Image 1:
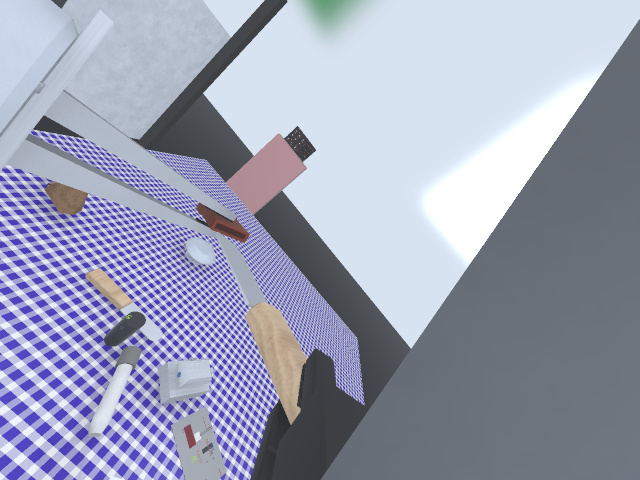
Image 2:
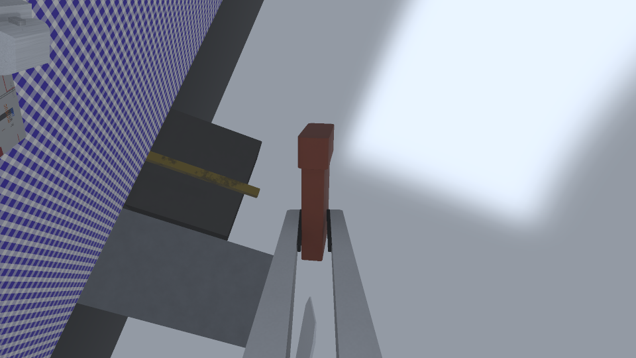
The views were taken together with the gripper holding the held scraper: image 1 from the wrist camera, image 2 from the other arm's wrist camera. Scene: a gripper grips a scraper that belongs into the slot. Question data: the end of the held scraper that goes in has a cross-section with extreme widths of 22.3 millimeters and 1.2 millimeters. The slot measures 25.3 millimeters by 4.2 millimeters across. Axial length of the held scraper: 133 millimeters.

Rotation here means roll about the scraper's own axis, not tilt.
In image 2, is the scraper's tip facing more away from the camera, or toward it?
toward

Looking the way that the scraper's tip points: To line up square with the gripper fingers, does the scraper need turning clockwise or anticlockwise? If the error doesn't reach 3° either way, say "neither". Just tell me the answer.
anticlockwise

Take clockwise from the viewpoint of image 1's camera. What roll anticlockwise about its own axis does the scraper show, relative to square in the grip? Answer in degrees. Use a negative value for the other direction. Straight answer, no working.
-12

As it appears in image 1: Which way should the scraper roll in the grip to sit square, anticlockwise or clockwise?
anticlockwise

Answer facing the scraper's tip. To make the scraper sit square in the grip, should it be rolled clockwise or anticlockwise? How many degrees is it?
clockwise, 12°

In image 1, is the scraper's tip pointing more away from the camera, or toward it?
away
